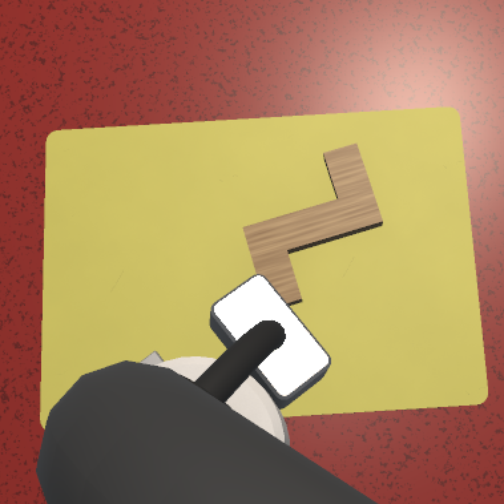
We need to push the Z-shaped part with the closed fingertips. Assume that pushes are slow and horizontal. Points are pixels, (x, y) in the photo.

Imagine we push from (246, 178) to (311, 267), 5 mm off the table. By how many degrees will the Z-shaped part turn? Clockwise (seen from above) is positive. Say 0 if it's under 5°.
-40

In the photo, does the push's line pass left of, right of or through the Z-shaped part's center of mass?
Left of it
